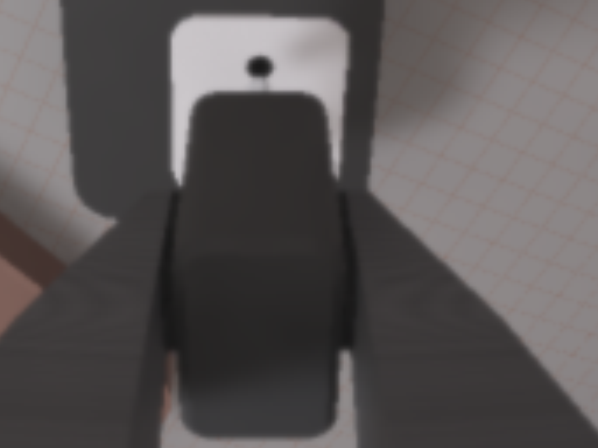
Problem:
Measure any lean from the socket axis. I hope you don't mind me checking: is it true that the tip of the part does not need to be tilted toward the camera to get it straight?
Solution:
No

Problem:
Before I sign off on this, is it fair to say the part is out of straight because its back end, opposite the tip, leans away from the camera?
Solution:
No

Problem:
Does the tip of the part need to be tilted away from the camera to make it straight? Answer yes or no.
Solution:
no
